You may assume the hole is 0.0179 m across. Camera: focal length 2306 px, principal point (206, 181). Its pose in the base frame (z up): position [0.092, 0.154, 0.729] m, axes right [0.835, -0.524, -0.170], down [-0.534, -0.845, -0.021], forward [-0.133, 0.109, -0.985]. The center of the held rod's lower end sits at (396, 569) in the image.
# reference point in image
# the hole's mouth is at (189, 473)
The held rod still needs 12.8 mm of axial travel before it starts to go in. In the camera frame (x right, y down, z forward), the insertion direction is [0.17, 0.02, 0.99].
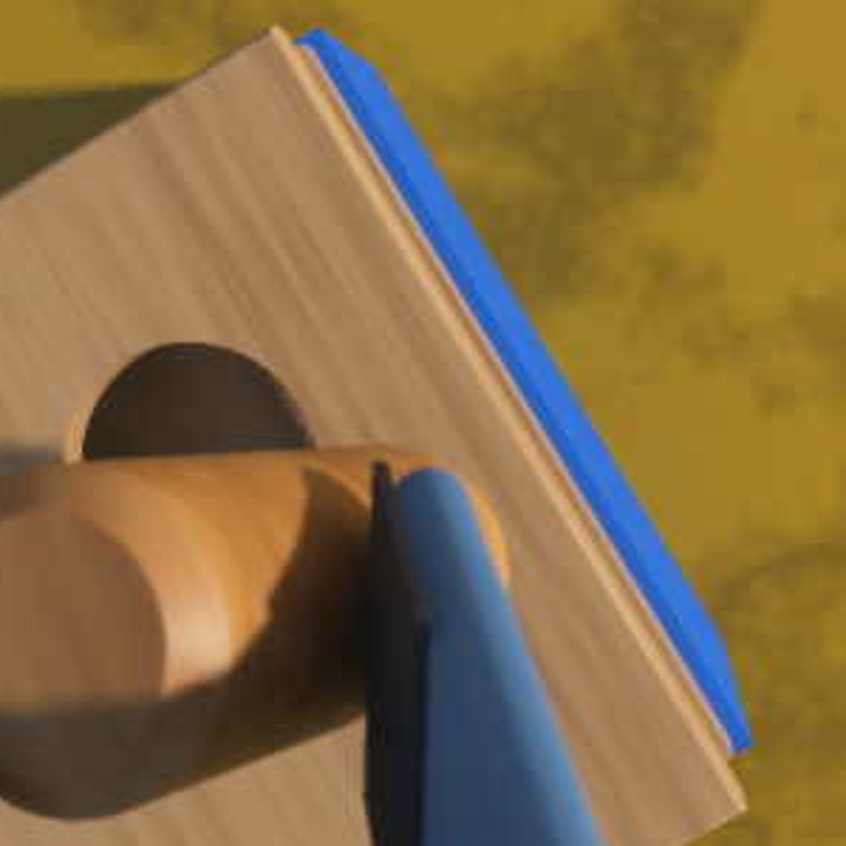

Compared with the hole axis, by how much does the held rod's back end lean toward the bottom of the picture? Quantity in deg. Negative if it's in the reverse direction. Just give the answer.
-4

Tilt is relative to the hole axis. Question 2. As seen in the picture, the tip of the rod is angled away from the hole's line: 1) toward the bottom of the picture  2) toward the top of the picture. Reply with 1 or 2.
1

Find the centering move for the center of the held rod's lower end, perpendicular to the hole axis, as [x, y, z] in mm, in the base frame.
[-10.6, 11.7, 0.0]

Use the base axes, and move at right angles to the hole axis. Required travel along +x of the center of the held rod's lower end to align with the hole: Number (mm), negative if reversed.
-11

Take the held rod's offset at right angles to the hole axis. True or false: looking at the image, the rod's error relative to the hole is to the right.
True

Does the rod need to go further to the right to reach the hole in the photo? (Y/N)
N

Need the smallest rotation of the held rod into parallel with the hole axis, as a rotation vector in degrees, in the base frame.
[10, 9, 0]

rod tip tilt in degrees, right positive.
13

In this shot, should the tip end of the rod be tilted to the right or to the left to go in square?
It should be tilted to the left.

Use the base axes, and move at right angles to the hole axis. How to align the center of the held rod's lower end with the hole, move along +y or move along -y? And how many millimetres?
+y, 12 mm

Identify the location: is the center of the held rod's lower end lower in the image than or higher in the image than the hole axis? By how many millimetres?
lower, 4 mm

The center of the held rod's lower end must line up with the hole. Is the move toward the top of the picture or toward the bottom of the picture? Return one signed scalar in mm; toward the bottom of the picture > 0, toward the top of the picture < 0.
-4
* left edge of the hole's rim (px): (61, 471)
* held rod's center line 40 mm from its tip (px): (121, 628)
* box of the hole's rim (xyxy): [61, 342, 318, 604]
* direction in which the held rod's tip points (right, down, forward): [0.39, 0.09, 0.92]
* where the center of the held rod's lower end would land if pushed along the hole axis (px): (413, 541)
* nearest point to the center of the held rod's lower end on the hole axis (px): (152, 494)
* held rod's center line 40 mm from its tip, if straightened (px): (316, 699)
